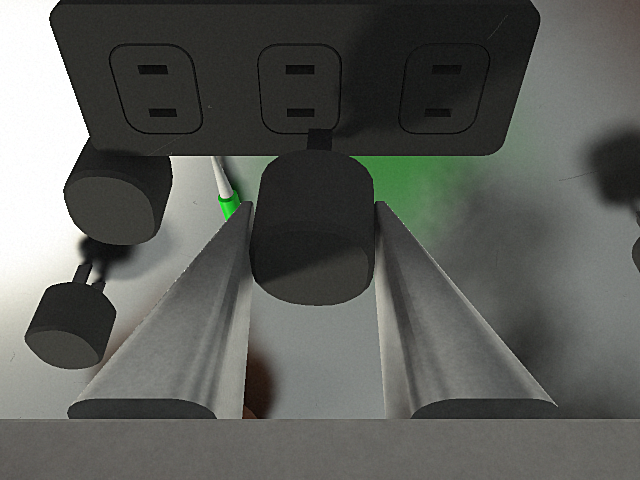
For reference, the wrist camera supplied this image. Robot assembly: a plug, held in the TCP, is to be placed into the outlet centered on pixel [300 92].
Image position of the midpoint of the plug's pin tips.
(320, 148)
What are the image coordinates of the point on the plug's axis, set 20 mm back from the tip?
(316, 202)
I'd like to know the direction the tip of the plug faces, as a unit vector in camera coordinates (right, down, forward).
[0.06, -0.77, 0.64]
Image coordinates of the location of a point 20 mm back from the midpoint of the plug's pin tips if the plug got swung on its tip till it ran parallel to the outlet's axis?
(321, 196)
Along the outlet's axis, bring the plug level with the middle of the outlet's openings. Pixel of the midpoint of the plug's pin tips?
(320, 132)
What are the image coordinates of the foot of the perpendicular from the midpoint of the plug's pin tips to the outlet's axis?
(299, 107)
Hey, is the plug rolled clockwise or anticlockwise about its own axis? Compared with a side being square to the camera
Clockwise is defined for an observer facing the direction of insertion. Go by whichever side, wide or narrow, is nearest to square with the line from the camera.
Anticlockwise
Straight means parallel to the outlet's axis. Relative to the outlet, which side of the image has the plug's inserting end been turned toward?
Right
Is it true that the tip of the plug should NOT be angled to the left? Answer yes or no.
no
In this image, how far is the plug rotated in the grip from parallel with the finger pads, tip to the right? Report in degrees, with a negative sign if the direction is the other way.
3
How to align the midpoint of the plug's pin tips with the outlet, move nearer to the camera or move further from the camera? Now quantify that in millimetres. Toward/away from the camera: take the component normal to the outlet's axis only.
12.8 mm nearer
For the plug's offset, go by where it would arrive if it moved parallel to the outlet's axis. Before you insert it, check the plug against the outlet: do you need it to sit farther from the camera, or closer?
Closer
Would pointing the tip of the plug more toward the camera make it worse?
Yes
